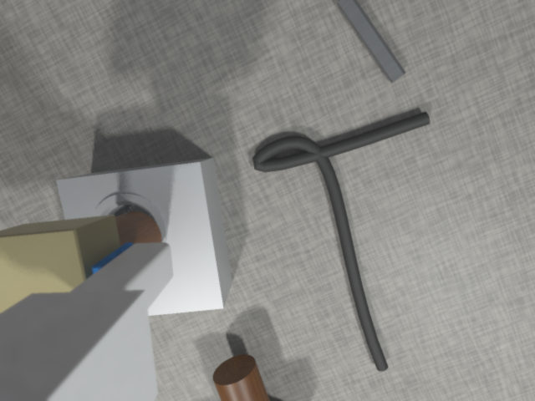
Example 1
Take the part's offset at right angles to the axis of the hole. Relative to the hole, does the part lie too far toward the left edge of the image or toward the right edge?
It lies too far toward the right edge.
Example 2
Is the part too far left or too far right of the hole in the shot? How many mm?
Right, 5.1 mm
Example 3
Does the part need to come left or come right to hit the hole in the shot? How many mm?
Left, 5.1 mm
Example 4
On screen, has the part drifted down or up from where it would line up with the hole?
Down
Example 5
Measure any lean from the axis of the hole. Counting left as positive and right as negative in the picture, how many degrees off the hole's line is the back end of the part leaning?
6°
